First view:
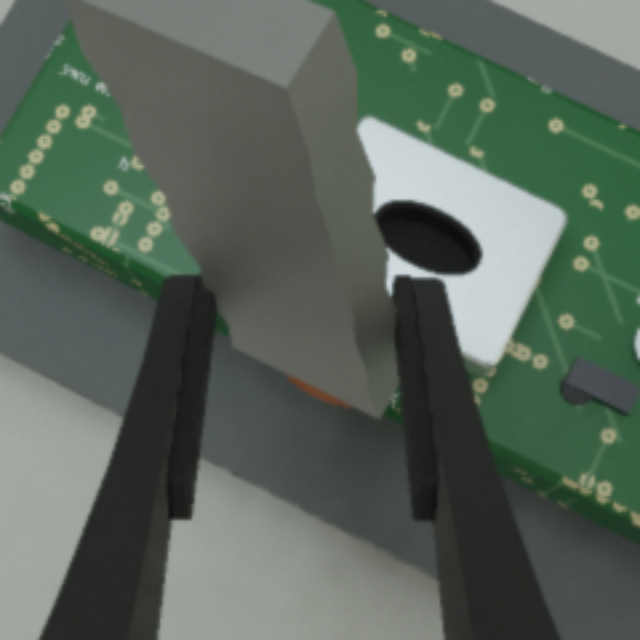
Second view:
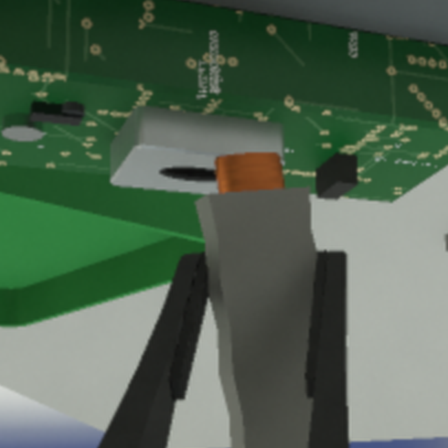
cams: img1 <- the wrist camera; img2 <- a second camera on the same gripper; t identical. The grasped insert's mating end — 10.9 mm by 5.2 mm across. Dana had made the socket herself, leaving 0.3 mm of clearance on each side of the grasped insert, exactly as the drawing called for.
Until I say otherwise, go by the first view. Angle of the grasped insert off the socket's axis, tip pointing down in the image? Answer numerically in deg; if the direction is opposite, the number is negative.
10.1

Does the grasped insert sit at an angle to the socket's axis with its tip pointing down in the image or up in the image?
Down

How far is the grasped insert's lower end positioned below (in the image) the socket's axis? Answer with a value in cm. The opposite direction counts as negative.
1.56

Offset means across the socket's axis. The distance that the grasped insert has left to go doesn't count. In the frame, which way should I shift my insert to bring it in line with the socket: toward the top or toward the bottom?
top

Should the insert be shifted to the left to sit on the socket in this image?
No

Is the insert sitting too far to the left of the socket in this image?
Yes

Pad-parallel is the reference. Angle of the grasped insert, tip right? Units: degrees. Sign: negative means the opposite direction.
7.7

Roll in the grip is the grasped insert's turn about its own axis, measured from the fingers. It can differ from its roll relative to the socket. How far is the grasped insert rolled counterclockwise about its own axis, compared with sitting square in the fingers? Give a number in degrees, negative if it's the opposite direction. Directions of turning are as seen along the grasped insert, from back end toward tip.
-29.1

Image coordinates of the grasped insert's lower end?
[327, 376]

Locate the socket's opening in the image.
[427, 237]

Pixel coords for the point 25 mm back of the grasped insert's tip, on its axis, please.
[293, 280]

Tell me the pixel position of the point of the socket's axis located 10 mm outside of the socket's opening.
[432, 211]

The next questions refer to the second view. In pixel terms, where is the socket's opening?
[196, 174]

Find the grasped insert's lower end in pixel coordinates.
[247, 155]

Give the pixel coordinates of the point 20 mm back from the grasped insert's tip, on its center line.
[265, 284]

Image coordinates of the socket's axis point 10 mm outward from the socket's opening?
[197, 231]

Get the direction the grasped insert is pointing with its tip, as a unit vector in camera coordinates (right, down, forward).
[-0.15, -0.98, 0.09]

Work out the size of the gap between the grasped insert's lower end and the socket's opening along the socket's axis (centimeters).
0.31

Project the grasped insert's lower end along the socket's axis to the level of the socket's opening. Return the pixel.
[247, 137]

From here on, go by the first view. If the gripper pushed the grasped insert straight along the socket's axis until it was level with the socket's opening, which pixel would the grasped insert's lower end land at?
[327, 381]
